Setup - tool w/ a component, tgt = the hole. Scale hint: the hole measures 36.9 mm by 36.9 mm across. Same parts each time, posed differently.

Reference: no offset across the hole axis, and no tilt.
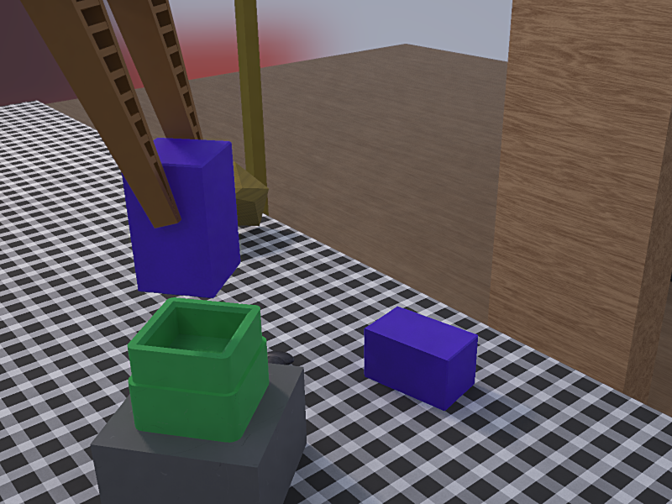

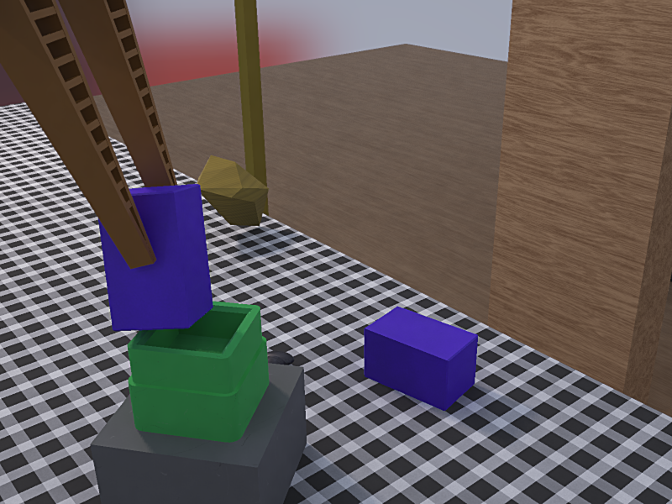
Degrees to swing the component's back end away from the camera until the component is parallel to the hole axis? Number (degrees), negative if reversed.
-16
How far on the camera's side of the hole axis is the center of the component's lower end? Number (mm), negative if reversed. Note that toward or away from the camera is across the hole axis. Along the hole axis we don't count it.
1.1
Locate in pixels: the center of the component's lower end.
(165, 319)
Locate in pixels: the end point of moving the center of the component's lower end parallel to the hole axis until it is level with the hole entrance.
(166, 331)
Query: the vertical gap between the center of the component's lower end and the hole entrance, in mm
5.9 mm

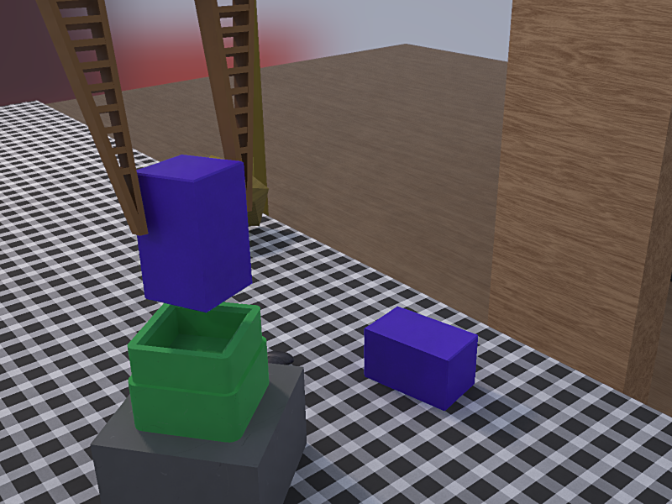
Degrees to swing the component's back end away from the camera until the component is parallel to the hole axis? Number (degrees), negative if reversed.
-4
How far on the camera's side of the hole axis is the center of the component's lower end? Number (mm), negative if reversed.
-4.1
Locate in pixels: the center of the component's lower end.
(199, 292)
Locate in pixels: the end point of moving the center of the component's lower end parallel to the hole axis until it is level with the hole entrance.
(202, 320)
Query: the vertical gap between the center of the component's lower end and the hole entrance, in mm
15.2 mm

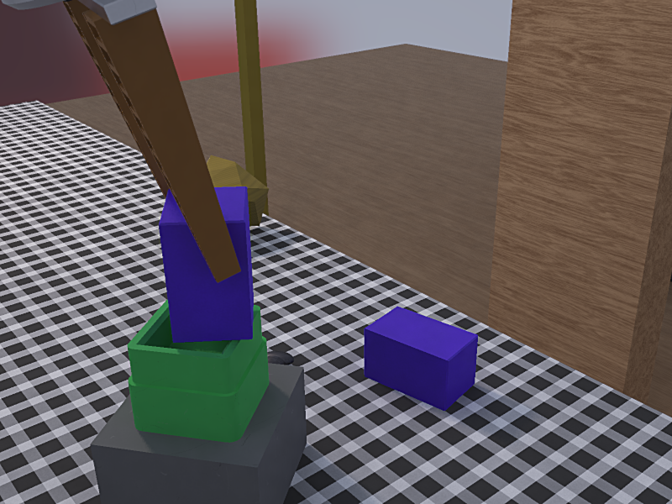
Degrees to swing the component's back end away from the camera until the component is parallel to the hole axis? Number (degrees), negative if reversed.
4
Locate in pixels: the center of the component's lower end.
(215, 319)
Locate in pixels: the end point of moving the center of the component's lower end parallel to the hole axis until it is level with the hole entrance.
(215, 325)
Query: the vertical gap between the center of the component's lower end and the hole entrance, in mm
2.9 mm

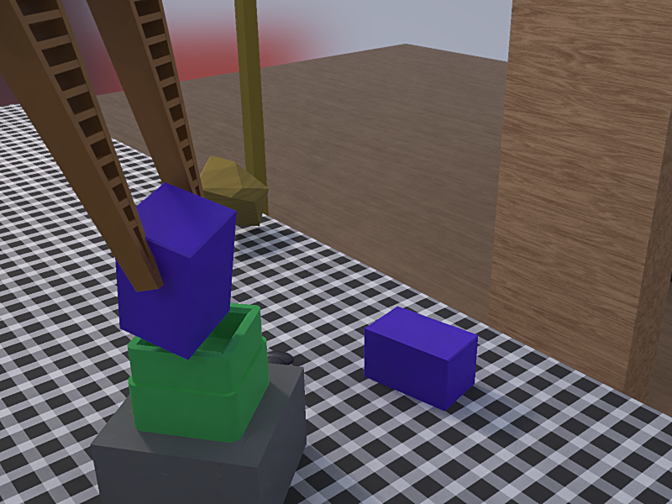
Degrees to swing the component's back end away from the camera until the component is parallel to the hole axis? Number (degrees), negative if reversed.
17
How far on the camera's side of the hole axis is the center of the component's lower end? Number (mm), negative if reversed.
7.2
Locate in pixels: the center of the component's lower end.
(176, 320)
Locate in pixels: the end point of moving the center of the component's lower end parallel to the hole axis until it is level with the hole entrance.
(178, 336)
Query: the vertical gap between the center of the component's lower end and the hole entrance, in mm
8.2 mm

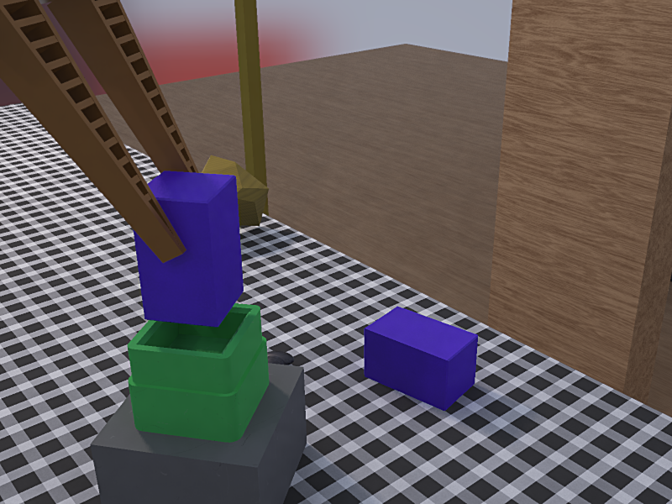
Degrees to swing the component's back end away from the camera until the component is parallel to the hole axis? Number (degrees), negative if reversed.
0
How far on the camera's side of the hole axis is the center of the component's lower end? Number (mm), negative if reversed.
-4.7
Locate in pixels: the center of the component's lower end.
(196, 306)
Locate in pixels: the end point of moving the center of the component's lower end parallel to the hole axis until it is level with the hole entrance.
(197, 320)
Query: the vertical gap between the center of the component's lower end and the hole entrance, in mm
7.9 mm

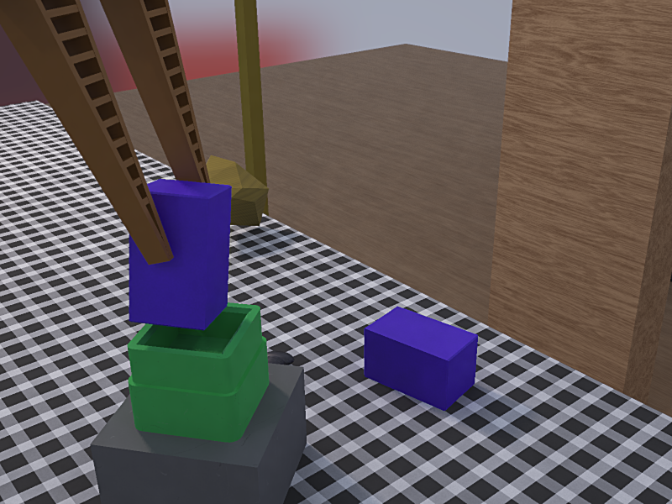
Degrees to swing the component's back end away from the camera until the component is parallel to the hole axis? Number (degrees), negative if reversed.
-9
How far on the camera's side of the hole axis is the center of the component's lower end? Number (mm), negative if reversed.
-2.7
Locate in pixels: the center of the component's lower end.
(180, 314)
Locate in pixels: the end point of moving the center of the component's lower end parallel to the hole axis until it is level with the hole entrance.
(181, 324)
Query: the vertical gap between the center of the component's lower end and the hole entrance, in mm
5.6 mm
